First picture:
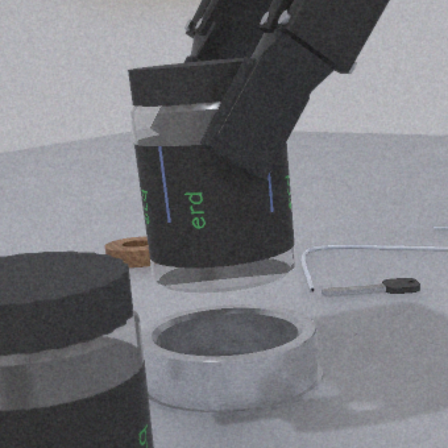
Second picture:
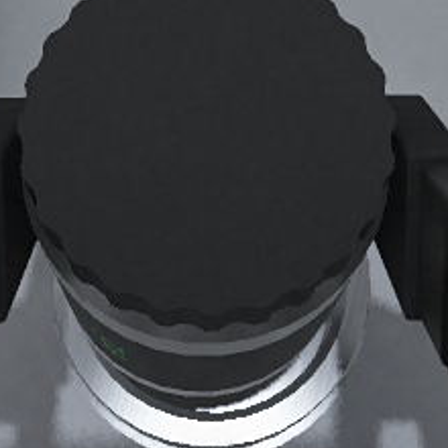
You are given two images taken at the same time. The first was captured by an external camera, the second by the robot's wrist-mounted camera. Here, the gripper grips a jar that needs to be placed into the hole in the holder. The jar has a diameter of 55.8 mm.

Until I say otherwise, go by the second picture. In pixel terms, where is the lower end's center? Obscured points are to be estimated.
(200, 253)

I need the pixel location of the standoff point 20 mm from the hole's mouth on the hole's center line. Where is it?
(211, 257)

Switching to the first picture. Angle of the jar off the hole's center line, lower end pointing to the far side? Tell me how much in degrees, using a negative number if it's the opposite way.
0

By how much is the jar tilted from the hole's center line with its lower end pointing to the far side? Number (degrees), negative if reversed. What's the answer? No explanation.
0

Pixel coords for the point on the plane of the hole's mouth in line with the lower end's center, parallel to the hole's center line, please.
(228, 331)

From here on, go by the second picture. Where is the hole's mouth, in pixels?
(211, 275)

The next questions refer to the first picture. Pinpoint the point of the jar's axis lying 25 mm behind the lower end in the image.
(218, 209)

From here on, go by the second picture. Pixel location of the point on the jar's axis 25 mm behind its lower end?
(202, 220)

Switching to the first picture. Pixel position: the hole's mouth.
(227, 330)

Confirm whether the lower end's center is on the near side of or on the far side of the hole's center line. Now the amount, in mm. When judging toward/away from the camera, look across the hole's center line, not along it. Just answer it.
2.2 mm to the near side

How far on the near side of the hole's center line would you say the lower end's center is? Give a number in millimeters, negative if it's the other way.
+2.2

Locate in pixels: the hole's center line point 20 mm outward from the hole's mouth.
(224, 281)

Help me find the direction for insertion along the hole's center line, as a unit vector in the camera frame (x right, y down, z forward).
[0.05, 0.93, 0.37]

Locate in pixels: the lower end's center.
(224, 274)

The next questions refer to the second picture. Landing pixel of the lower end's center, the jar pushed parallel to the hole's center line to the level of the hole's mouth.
(201, 274)

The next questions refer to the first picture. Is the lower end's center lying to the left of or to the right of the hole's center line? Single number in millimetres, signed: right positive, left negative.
+0.5

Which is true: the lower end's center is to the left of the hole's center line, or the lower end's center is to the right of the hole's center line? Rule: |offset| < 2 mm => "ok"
ok

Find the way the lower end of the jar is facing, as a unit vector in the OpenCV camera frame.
[0.08, 0.93, 0.37]

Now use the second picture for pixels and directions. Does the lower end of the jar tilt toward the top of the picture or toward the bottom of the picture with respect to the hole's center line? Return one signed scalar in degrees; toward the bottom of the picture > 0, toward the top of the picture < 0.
+2
